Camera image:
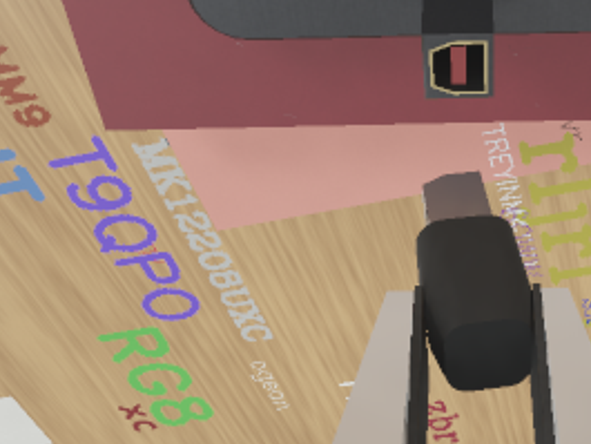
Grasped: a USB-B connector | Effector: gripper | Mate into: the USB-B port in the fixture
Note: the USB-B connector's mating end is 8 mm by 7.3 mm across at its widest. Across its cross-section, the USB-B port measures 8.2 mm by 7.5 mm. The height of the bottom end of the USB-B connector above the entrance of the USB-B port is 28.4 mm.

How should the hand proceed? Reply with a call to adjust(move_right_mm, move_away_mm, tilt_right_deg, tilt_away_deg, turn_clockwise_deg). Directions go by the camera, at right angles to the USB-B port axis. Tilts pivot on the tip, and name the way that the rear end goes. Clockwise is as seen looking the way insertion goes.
adjust(0.9, -0.8, -8, 8, 0)

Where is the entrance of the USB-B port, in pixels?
(458, 68)

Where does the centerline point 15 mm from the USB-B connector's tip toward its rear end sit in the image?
(468, 271)

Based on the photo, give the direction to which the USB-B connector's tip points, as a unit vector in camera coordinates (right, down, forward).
[-0.15, -0.57, 0.81]

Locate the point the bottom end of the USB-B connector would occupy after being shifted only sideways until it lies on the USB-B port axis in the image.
(459, 194)

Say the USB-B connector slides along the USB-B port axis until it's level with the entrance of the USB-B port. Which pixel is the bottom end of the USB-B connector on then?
(452, 73)
